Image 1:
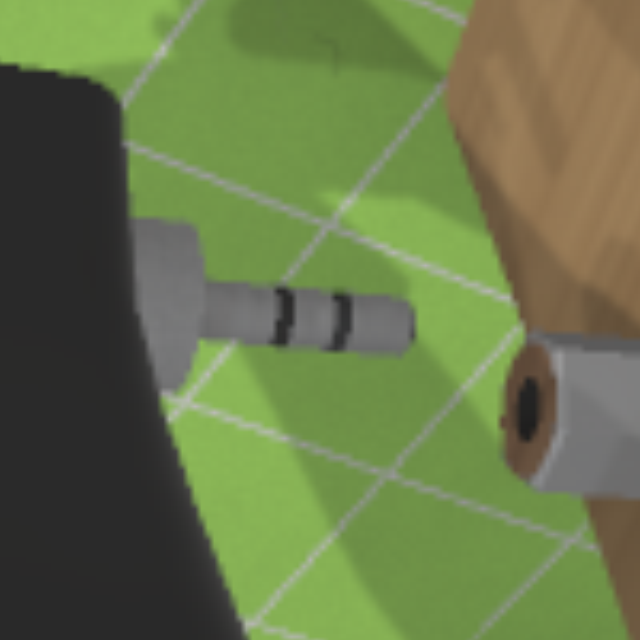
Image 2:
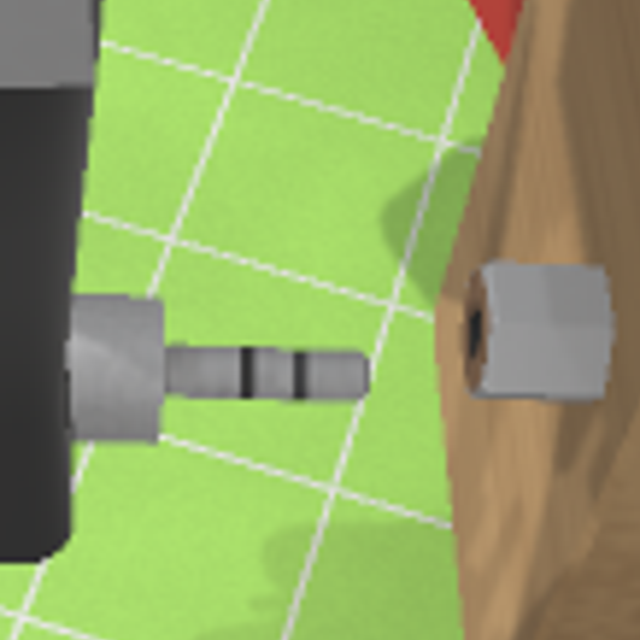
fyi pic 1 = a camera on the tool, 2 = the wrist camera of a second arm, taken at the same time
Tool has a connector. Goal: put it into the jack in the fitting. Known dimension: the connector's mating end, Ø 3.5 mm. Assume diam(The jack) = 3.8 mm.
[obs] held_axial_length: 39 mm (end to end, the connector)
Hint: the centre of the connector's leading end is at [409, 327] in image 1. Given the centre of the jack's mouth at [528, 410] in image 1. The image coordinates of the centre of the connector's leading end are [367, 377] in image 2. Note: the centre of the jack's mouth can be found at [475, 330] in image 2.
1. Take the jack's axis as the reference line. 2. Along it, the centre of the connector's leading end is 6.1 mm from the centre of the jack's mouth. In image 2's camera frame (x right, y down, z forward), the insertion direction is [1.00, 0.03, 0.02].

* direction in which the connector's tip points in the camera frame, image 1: [0.98, 0.09, 0.19]
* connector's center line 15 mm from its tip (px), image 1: [162, 306]
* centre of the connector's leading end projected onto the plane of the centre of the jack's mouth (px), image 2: [457, 380]
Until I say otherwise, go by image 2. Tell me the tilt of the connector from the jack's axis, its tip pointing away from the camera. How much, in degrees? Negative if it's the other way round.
0.0
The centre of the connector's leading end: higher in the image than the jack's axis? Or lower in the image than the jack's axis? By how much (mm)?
lower, 3.3 mm
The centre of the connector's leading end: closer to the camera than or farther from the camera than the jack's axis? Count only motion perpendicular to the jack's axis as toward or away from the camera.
farther
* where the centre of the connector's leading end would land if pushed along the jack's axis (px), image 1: [505, 335]
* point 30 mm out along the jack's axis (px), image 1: [20, 369]
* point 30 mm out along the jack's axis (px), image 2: [11, 315]
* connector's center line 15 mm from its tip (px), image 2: [143, 370]
